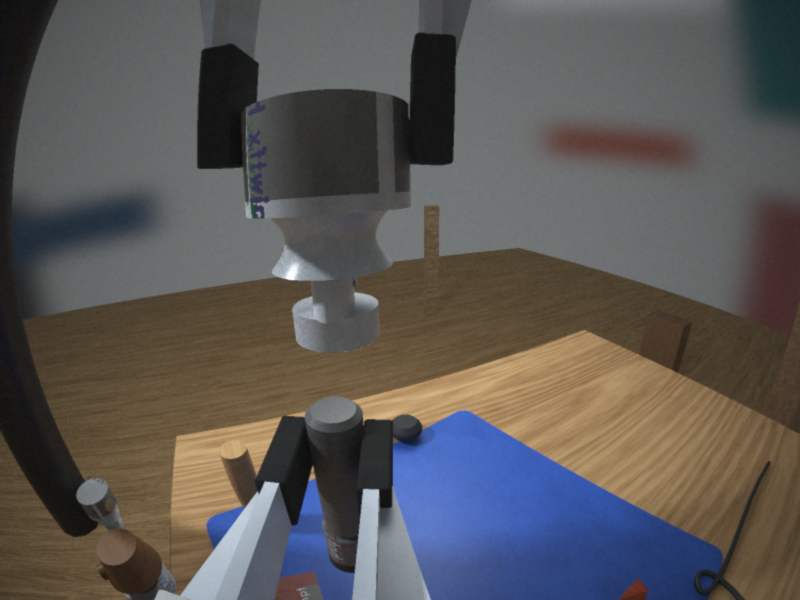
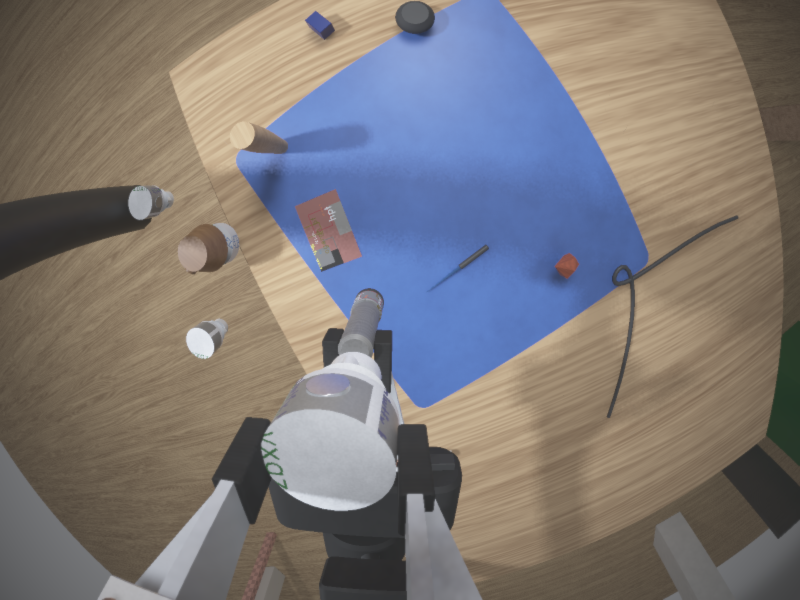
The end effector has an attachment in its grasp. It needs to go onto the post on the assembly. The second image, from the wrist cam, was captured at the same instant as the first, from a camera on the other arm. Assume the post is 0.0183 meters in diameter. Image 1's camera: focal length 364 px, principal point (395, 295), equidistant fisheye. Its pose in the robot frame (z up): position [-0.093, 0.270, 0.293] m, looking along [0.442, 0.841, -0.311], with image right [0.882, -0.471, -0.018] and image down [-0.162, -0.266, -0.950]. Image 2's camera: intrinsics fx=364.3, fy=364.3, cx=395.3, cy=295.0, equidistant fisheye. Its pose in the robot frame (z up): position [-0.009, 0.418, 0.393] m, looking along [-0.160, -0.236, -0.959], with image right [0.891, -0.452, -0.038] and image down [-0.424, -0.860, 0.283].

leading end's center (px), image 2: (355, 375)
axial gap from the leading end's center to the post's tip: 0.0252 m
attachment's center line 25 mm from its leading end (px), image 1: (330, 245)
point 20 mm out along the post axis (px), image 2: (349, 370)
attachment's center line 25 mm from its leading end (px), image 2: (345, 405)
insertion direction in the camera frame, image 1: [0.00, 0.95, 0.31]
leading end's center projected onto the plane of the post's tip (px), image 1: (343, 408)
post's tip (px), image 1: (333, 409)
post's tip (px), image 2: (354, 351)
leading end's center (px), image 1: (337, 334)
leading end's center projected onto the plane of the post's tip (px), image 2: (361, 351)
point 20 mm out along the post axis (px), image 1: (327, 351)
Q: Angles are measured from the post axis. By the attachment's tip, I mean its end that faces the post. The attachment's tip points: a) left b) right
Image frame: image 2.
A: b
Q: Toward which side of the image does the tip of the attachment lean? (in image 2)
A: Right
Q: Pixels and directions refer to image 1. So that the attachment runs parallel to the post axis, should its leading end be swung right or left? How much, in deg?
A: left, 1 degree
